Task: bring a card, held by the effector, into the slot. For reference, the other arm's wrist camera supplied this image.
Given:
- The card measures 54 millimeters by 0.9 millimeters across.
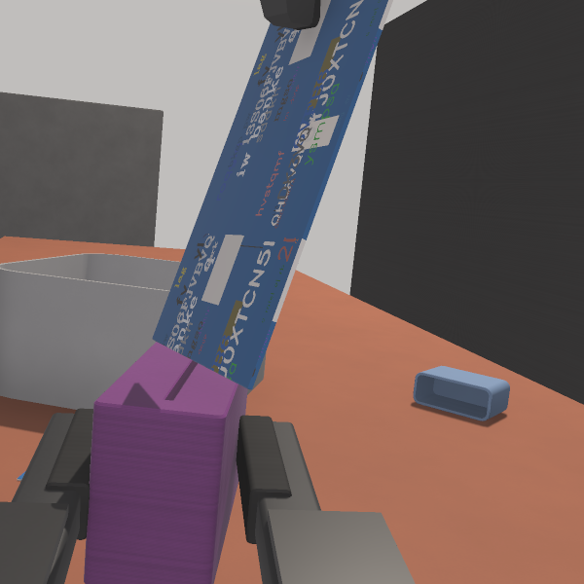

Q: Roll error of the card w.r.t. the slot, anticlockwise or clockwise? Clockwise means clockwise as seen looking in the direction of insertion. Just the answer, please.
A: Anticlockwise

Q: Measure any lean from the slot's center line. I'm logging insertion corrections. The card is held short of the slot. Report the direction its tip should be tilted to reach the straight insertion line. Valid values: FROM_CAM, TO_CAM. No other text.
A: FROM_CAM

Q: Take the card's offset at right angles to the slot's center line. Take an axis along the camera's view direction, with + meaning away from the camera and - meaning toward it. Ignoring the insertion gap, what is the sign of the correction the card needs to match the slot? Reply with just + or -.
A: +

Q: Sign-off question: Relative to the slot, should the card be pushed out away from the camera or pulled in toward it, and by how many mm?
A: Out away from the camera, 35.2 mm

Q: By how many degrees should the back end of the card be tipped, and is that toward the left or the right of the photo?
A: 16°, toward the left.

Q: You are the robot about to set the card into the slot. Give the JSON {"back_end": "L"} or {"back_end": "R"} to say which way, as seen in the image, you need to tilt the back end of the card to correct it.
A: {"back_end": "L"}
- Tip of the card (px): [193, 360]
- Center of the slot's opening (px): [189, 368]
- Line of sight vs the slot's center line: 75°
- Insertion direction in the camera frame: [-0.09, 0.99, 0.14]
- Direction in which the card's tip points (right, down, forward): [-0.34, 0.94, -0.07]
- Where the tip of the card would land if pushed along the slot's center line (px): [189, 413]
